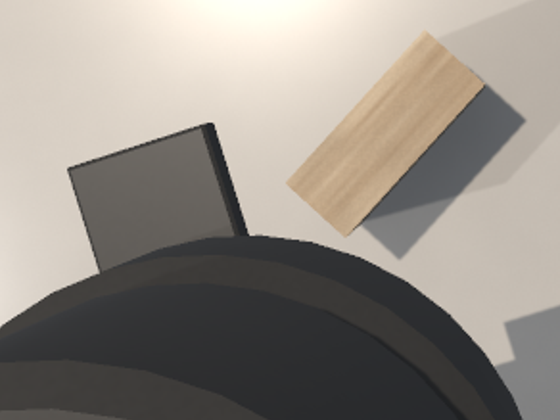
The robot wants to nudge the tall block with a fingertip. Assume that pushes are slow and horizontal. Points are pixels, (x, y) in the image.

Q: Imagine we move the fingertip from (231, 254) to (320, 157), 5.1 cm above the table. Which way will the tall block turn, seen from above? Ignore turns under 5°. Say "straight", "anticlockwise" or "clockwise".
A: clockwise
